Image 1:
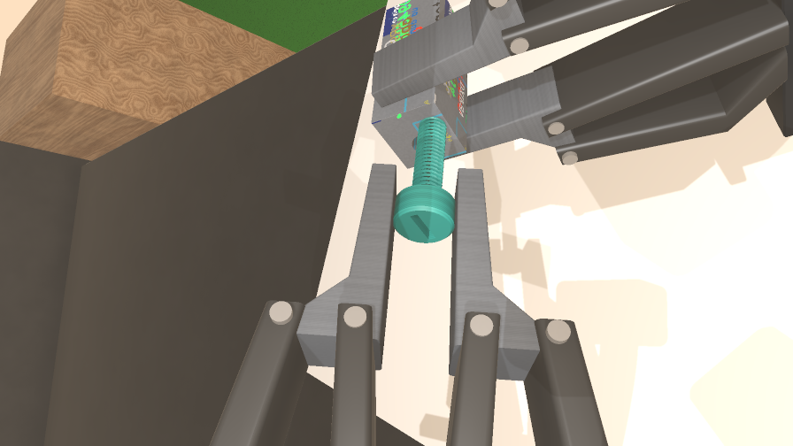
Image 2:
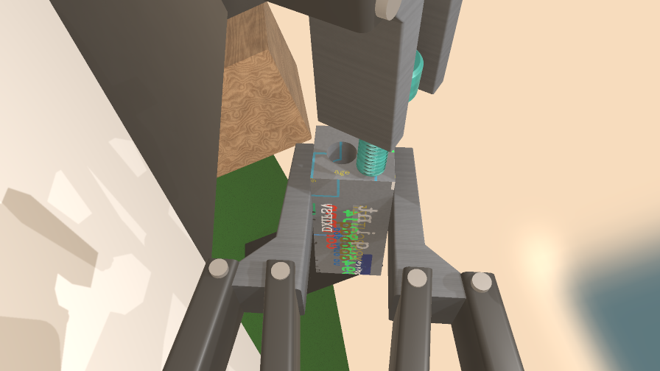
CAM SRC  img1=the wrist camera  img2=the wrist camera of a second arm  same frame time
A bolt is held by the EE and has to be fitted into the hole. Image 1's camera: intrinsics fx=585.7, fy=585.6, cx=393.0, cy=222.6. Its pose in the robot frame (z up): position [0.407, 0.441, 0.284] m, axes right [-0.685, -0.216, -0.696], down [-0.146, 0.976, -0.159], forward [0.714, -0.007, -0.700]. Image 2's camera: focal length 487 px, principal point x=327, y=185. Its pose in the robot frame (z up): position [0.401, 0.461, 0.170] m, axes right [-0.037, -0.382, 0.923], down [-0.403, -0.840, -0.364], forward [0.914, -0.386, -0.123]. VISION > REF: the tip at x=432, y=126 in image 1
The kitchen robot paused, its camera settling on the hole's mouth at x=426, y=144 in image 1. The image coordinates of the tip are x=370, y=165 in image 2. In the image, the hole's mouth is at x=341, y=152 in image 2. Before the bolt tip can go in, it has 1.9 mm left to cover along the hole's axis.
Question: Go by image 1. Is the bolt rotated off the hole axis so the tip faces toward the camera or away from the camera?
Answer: Away
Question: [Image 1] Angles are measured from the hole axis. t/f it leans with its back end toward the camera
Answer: true
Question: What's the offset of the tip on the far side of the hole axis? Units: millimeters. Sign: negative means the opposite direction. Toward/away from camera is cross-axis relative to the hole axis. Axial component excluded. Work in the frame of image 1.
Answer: -10
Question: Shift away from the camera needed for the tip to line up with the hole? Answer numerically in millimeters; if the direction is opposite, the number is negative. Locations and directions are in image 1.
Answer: +10
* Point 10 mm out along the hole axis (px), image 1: x=424, y=170
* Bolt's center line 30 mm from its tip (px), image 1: x=424, y=212
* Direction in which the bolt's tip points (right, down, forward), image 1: [0.11, -0.81, 0.58]
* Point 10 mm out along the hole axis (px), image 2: x=342, y=126
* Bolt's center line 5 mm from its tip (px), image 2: x=372, y=153
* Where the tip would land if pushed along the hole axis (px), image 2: x=370, y=170
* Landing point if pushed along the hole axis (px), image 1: x=433, y=121
